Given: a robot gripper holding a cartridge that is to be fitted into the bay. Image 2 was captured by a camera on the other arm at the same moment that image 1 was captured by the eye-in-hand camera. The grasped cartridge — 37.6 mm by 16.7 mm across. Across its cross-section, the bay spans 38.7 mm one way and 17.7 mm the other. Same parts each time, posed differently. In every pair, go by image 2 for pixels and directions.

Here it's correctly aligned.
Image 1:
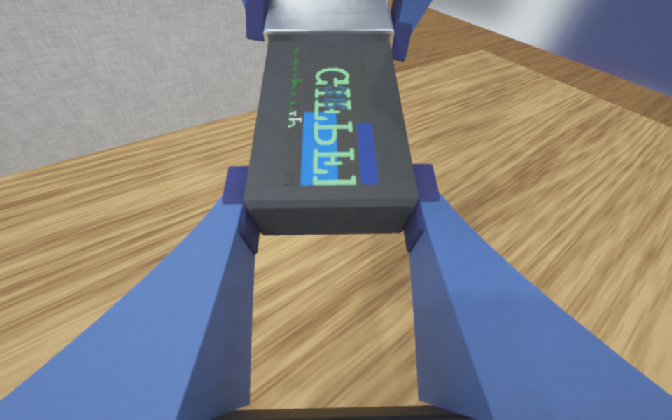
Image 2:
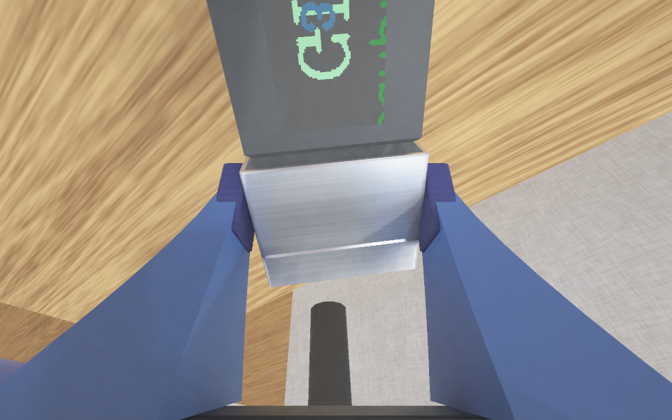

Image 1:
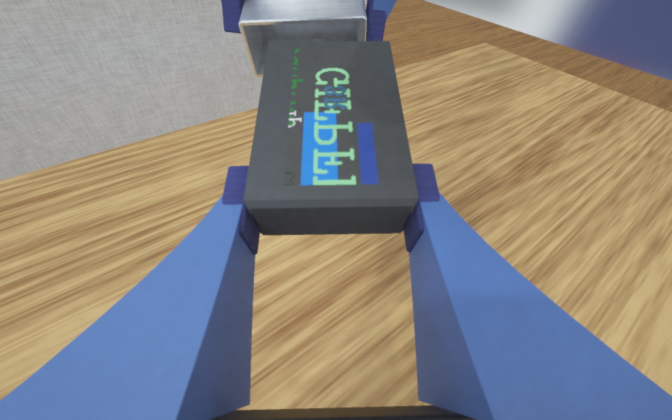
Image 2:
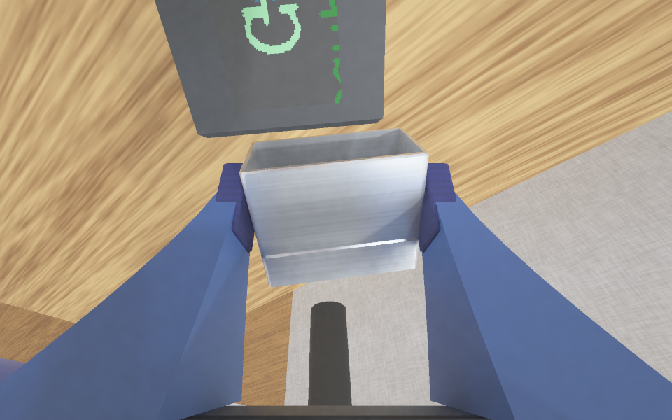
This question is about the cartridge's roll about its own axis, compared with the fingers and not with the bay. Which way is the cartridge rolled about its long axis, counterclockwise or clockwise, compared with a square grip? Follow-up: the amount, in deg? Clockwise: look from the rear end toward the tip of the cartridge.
0°
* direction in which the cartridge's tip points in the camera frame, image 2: [0.06, 0.84, 0.53]
